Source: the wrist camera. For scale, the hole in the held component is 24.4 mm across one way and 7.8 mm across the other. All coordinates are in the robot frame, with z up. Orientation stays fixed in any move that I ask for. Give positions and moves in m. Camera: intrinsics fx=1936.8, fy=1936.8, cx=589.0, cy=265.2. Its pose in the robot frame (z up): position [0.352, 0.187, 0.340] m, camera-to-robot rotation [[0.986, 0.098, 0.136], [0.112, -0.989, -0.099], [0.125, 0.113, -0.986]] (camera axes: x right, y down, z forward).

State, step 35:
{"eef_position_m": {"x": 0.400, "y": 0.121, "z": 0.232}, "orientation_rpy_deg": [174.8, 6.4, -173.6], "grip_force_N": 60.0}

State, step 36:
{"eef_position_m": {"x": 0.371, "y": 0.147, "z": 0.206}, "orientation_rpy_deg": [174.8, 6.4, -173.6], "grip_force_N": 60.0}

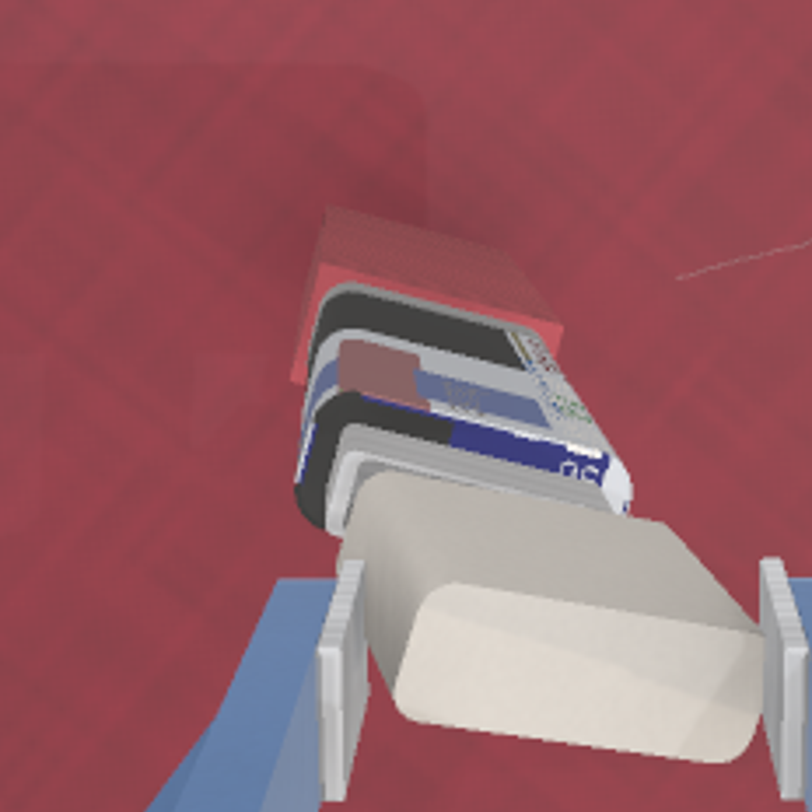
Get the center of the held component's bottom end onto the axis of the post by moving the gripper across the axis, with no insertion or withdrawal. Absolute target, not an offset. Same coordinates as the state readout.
{"x": 0.369, "y": 0.146, "z": 0.206}
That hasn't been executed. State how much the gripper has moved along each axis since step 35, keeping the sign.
{"x": -0.029, "y": 0.026, "z": -0.026}
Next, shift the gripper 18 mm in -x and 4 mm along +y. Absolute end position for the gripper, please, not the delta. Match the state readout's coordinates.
{"x": 0.353, "y": 0.151, "z": 0.206}
